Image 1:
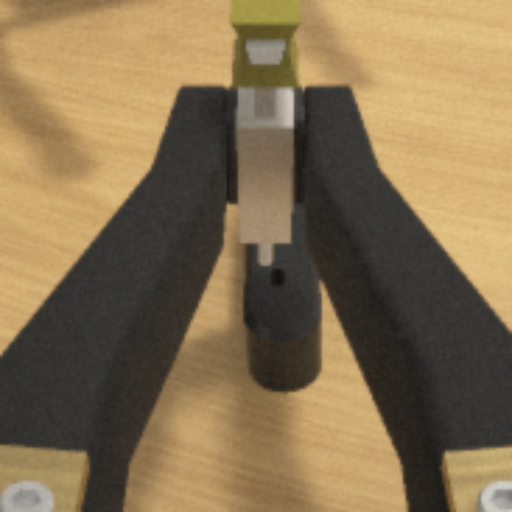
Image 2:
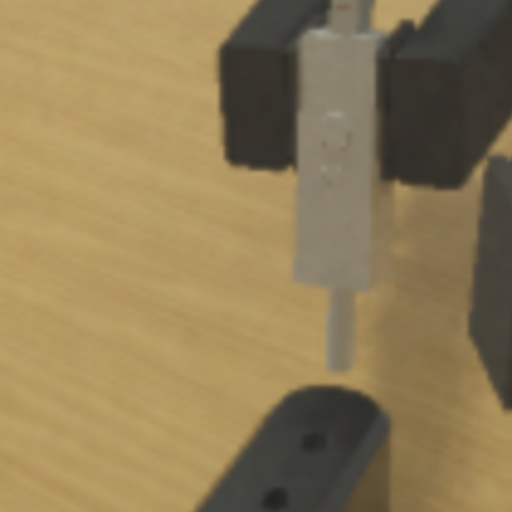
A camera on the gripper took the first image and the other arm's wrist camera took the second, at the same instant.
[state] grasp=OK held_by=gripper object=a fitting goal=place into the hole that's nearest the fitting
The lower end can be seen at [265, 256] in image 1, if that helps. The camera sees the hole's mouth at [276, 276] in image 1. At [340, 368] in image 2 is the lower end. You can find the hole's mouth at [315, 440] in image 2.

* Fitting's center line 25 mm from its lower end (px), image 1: [265, 183]
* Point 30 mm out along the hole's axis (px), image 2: [319, 242]
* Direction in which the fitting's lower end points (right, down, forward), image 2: [-0.02, 1.00, 0.08]
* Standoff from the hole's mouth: 10.0 mm
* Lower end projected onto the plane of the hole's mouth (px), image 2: [339, 433]
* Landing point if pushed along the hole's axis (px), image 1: [267, 287]

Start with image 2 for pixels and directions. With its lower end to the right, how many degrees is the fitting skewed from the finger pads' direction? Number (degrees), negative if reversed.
0

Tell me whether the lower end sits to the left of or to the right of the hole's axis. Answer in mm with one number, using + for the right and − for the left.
3.2

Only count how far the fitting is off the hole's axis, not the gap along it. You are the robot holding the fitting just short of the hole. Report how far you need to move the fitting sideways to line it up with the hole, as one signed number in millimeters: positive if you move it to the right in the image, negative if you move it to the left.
-3.2 mm

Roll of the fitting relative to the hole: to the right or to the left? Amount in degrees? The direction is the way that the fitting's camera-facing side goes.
Unclear from this view: somewhere between 10 deg left and 28 deg right. A closer look or another angle would help.

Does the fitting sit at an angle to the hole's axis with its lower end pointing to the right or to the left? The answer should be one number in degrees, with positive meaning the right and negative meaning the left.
-1

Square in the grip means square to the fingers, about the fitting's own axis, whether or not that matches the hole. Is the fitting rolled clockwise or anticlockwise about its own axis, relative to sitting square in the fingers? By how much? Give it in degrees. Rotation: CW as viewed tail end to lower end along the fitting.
Hard to tell from this view: somewhere between 28 deg clockwise and 9 deg anticlockwise. I'd look again from closer, or from another side.

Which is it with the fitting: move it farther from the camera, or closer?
Move it closer to the camera, 2.6 mm.

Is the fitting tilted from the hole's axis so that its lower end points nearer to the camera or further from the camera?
Nearer

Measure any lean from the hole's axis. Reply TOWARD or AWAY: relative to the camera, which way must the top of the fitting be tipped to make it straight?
TOWARD
